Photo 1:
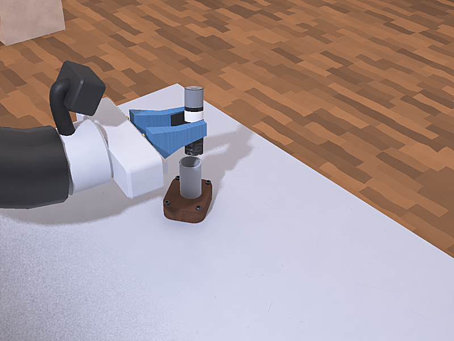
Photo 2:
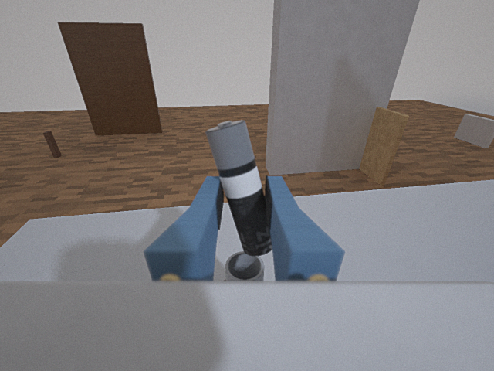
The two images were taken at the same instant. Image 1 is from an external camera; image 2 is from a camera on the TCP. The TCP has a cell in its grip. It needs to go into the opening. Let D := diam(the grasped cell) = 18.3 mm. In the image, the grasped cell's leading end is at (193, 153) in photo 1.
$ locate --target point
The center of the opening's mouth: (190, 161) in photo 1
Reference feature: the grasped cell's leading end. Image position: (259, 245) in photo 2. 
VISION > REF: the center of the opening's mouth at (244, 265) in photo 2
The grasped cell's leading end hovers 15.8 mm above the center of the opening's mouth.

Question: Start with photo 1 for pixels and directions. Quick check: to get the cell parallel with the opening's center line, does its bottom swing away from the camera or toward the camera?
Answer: away

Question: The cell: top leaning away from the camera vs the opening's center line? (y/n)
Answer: yes

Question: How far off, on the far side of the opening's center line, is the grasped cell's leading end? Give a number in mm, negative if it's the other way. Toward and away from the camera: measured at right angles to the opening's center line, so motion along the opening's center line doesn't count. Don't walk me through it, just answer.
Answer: -7.1

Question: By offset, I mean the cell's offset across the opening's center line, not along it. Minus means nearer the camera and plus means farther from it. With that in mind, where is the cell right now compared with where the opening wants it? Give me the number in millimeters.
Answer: -7.1 mm

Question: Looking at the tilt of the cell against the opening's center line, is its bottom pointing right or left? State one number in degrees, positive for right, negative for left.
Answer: -1

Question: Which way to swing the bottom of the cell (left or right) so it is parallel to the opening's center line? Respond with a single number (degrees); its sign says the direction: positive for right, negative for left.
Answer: 1
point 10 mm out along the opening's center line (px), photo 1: (190, 153)
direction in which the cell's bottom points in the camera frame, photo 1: [-0.02, 0.94, 0.33]
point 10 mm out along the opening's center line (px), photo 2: (244, 252)
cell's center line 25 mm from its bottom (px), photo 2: (247, 204)
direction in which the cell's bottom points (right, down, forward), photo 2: [0.26, 0.90, 0.35]
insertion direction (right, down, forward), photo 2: [0.00, 0.86, 0.51]
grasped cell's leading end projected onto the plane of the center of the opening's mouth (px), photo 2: (258, 265)
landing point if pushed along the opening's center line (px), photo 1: (194, 165)
